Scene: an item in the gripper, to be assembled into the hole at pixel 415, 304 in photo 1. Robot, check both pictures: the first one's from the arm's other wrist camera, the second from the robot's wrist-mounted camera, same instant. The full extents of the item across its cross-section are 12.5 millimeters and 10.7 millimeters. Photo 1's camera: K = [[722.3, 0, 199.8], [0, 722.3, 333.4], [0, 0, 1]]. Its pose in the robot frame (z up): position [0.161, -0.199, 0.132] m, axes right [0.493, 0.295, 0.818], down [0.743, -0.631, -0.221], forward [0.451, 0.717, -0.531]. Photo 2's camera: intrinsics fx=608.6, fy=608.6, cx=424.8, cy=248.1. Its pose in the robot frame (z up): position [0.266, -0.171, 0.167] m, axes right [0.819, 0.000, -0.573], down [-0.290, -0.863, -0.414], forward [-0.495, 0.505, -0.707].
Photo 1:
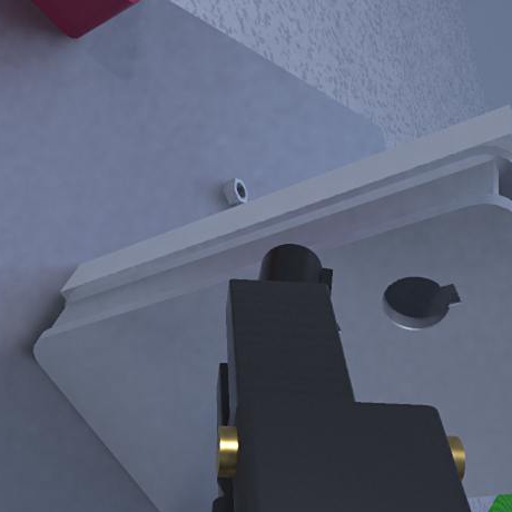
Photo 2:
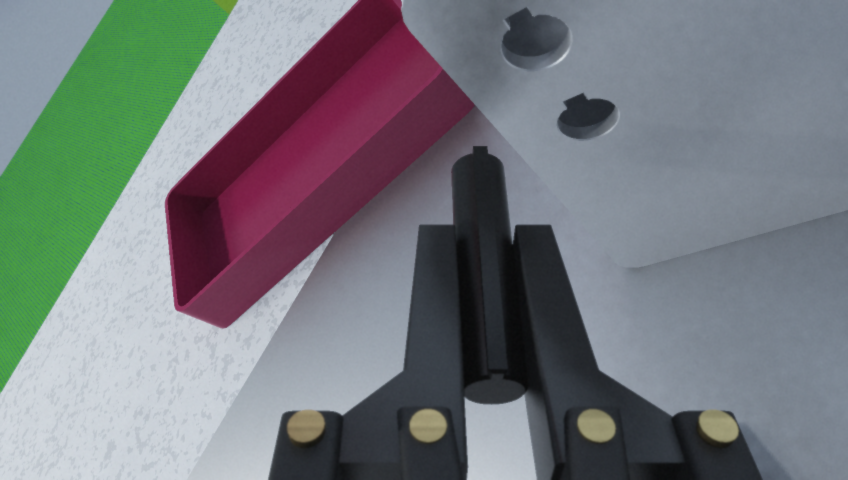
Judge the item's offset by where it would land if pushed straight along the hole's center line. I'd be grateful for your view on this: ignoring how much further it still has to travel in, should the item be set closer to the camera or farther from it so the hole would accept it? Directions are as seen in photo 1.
farther
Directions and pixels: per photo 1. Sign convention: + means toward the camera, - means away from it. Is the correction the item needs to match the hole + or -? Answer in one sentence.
The correction is -.
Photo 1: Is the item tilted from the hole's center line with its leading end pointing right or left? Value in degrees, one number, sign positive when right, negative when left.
-7
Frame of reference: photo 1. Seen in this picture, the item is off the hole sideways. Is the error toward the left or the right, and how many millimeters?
Toward the left, 23.1 mm
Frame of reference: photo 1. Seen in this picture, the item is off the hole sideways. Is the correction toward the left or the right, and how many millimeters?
Toward the right, 23.1 mm
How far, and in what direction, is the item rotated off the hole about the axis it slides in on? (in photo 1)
35 degrees clockwise
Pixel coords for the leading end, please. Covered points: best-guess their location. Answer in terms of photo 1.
(291, 267)
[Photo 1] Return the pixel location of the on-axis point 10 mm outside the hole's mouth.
(410, 337)
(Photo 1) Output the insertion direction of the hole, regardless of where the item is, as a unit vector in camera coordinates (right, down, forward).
[0.29, -0.63, 0.72]
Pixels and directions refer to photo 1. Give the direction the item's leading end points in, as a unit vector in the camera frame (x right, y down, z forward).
[0.18, -0.66, 0.73]
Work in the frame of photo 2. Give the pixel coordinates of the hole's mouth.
(536, 44)
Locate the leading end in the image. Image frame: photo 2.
(477, 169)
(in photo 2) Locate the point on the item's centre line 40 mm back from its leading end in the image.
(490, 346)
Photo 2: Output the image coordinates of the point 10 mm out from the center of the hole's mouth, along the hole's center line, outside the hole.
(541, 85)
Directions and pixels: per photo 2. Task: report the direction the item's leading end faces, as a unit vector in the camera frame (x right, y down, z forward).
[0.00, -0.80, 0.60]
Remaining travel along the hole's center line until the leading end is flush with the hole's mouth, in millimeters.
10.0 mm
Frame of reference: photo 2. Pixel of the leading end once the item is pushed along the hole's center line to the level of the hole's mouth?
(475, 132)
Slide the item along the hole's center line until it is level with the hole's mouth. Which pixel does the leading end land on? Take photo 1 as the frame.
(302, 236)
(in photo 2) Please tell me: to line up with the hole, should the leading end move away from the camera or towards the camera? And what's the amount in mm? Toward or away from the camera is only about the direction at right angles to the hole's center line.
towards, 21.4 mm
